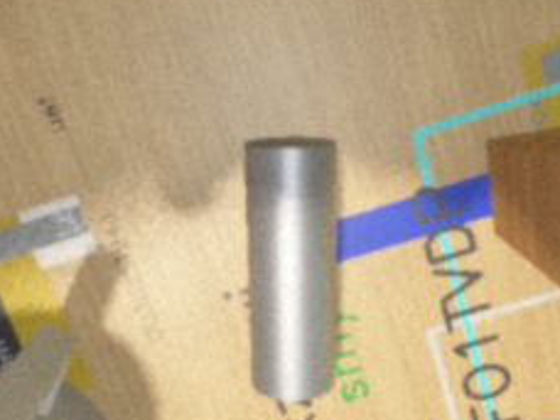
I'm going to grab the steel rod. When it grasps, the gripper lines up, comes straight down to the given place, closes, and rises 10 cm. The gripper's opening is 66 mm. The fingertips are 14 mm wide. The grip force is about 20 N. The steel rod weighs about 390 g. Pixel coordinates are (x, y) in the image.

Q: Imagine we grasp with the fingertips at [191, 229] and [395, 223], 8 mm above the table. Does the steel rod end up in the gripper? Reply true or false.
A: true
